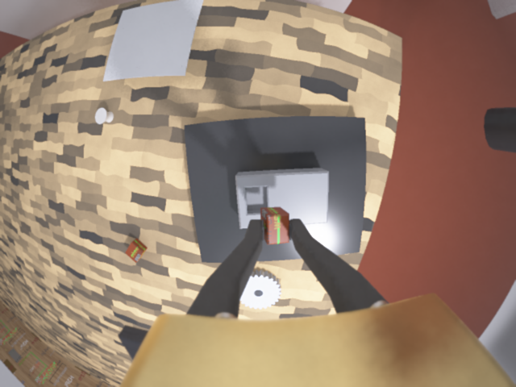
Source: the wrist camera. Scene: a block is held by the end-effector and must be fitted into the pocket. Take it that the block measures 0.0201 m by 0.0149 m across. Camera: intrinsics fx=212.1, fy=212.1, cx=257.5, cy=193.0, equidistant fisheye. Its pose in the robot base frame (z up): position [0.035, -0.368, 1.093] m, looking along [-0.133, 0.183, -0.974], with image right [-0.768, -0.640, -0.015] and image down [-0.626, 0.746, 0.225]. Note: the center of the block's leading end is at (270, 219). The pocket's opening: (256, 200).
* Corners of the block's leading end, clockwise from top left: (261, 208), (278, 207), (278, 230), (261, 231)
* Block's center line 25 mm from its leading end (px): (278, 229)
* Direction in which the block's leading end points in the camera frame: [-0.17, -0.14, 0.98]
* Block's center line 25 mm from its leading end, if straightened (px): (271, 233)
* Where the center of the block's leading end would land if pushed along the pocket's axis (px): (268, 209)

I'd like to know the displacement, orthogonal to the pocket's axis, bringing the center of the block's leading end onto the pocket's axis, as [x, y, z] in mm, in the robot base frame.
[13.4, 0.5, 0.0]

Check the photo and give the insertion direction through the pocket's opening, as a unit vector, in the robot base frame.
[0.00, 0.00, -1.00]

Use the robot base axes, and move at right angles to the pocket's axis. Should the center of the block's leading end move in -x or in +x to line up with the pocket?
+x

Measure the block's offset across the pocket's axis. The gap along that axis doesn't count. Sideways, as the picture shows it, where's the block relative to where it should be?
Too far right

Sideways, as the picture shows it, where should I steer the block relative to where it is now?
Further left

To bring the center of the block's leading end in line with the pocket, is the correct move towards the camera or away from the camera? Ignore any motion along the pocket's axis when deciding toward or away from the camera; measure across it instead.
Towards

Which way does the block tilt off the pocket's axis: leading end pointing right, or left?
Left
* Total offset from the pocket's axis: 13.5 mm
